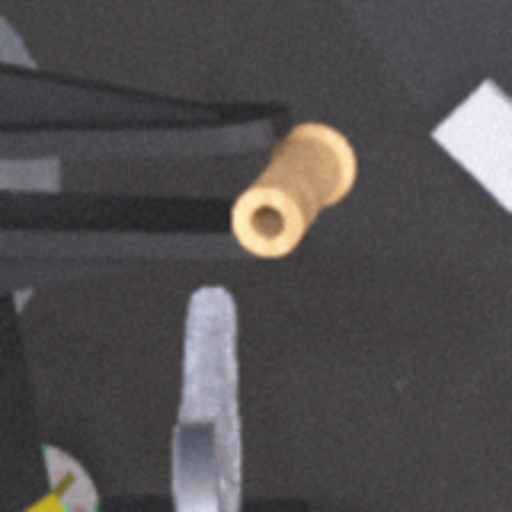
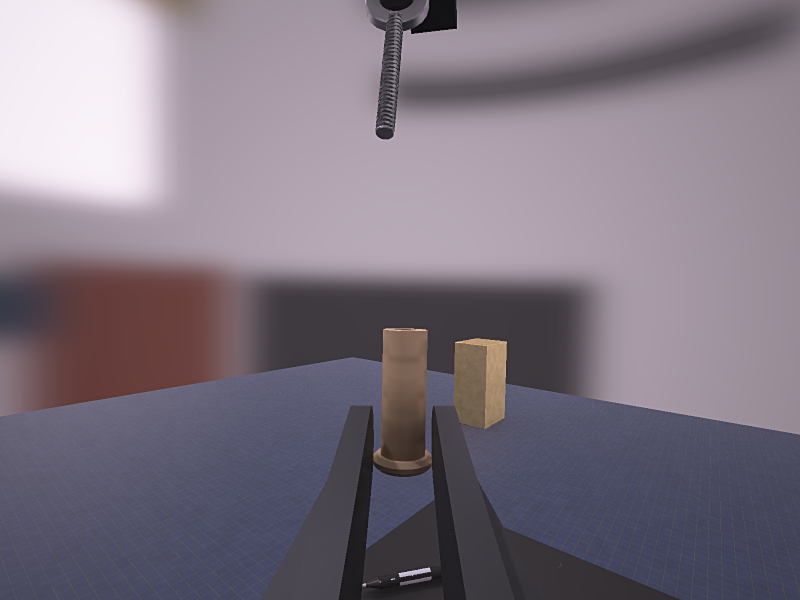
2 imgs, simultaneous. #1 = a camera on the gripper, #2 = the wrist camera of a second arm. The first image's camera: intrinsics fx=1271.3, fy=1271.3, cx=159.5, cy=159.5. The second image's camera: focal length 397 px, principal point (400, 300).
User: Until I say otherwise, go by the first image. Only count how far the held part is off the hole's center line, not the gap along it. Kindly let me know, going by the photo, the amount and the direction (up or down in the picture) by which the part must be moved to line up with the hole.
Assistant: Down, 5.9 mm
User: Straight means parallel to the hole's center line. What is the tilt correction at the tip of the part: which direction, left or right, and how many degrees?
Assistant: Right, 16°
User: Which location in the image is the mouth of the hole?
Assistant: (267, 222)
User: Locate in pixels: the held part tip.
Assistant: (211, 306)
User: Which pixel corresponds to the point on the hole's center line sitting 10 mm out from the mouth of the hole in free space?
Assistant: (244, 251)
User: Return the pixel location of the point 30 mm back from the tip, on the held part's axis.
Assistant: (207, 494)
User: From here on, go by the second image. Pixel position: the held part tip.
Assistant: (384, 133)
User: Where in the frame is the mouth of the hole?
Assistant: (405, 329)
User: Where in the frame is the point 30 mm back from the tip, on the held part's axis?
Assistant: (395, 22)
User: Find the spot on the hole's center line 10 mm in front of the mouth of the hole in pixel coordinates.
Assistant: (406, 275)
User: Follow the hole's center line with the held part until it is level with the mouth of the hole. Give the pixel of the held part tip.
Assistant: (380, 327)
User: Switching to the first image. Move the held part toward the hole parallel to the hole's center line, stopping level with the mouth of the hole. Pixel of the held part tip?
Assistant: (311, 177)
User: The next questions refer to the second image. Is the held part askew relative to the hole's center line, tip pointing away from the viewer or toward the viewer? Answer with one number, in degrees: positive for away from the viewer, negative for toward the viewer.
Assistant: -16
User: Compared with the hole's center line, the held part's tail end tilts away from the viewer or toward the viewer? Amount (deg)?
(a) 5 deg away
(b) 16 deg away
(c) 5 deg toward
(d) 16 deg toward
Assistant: b
